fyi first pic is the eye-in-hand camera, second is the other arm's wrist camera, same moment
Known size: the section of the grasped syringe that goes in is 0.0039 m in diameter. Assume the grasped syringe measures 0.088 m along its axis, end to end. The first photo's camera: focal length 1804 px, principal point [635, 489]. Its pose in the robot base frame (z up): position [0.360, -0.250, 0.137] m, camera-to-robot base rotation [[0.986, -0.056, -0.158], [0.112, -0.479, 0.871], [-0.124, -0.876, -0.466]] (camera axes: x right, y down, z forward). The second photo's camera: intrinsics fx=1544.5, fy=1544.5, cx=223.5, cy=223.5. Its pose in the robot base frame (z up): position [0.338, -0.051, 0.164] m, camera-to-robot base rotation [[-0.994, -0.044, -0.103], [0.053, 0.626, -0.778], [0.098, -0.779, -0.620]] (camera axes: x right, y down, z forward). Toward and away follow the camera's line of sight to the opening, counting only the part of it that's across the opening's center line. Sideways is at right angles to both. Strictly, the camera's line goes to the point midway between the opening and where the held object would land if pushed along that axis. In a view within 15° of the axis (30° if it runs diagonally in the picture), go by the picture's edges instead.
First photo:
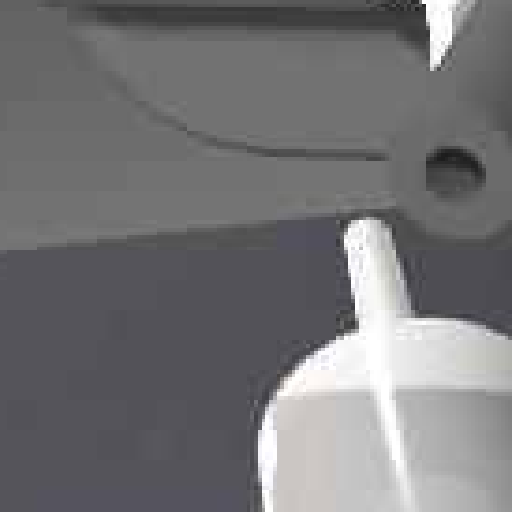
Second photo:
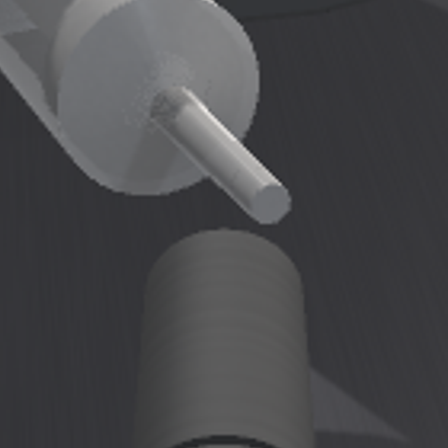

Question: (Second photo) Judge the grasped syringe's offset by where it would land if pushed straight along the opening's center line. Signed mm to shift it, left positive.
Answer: 3 mm

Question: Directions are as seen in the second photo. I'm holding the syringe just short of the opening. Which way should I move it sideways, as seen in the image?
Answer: Left.

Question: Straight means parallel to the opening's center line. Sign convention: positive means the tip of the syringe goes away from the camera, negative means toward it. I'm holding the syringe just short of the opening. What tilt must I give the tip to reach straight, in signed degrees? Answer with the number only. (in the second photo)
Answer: 4

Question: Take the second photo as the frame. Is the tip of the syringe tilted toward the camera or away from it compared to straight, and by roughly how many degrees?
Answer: Toward the camera, 4°

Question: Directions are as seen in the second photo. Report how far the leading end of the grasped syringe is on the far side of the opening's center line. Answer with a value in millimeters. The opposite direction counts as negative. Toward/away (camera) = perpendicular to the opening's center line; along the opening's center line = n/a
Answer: -1

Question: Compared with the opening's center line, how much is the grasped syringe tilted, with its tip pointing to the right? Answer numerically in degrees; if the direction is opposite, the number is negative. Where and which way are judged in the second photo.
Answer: 22

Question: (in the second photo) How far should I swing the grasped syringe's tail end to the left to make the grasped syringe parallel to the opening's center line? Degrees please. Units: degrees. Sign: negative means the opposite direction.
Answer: -22

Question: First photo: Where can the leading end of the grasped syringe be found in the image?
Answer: [367, 238]

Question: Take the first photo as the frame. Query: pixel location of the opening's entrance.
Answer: [454, 176]

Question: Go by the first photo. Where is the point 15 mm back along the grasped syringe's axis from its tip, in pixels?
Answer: [396, 367]

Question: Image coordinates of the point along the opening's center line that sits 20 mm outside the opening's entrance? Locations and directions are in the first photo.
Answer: [380, 319]

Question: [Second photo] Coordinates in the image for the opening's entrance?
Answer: [223, 297]

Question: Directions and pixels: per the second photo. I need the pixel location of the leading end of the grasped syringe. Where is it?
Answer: [270, 204]

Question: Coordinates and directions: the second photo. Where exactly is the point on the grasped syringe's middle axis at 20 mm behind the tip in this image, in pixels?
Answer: [172, 108]

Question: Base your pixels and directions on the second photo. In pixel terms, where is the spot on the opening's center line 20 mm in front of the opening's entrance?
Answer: [223, 153]

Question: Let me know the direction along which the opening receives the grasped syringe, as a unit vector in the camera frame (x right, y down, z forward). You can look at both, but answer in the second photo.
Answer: [0.00, 0.51, -0.86]

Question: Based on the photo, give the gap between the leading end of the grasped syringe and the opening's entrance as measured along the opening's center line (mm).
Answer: 11

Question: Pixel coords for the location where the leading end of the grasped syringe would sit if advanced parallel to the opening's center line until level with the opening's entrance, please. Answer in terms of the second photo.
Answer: [275, 288]

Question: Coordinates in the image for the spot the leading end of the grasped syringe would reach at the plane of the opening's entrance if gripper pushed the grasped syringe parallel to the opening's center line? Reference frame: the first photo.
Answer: [409, 165]

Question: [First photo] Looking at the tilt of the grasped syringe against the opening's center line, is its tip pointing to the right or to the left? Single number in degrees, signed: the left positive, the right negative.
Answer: 21

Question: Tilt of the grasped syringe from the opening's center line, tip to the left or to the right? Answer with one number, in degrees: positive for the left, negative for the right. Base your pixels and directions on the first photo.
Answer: 21
